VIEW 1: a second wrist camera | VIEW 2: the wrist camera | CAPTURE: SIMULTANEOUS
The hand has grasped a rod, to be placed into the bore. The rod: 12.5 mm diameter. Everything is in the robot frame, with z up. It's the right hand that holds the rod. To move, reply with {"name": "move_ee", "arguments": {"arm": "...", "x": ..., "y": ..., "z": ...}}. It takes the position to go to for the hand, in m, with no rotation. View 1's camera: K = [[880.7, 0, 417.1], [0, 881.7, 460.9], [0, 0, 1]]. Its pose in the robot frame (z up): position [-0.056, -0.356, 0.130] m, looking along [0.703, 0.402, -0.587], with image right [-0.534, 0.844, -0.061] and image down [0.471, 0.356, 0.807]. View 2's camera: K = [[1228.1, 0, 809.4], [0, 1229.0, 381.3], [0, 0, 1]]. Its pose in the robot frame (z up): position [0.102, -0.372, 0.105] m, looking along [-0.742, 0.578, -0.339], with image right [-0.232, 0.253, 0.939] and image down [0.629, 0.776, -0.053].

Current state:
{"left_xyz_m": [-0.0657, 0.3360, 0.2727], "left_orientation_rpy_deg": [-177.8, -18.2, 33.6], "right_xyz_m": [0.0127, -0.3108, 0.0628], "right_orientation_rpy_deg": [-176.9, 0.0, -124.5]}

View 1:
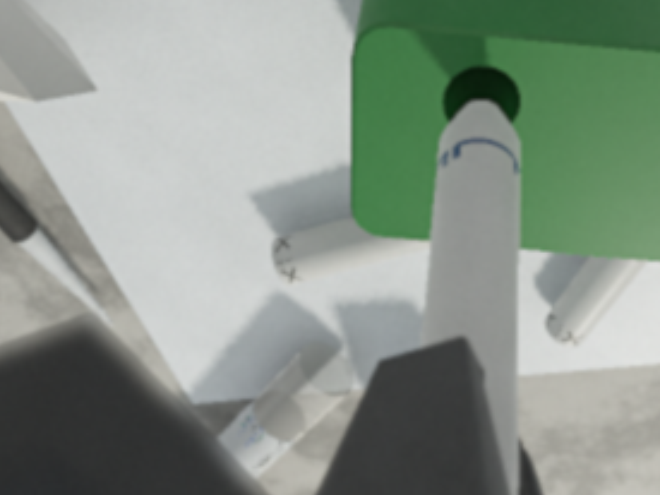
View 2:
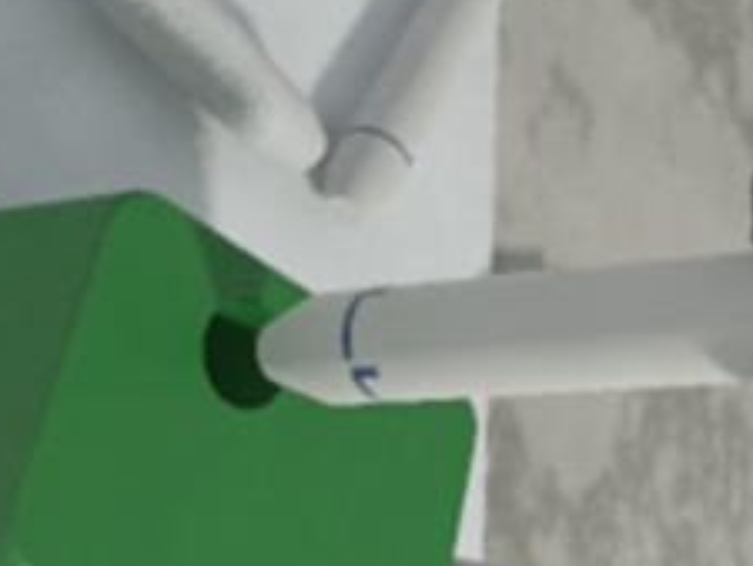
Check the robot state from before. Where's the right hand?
[0.0127, -0.3108, 0.0628]
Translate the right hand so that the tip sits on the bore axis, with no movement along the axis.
{"name": "move_ee", "arguments": {"arm": "right", "x": 0.0127, "y": -0.3108, "z": 0.0628}}
